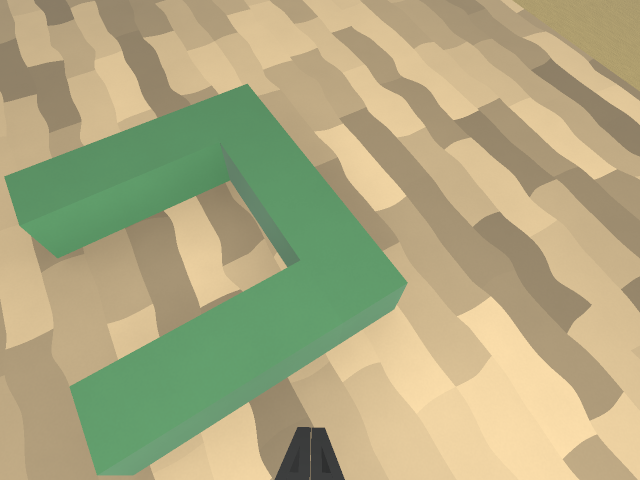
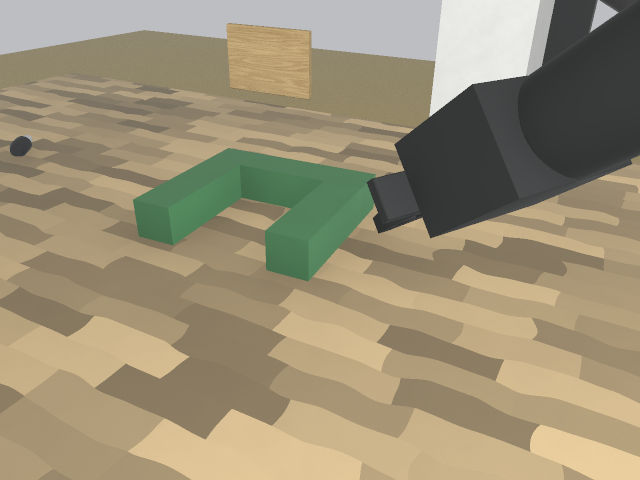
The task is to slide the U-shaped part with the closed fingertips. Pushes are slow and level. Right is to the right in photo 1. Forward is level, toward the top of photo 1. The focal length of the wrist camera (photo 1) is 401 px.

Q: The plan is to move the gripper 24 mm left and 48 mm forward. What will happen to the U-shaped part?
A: It slides along with almost no turn.
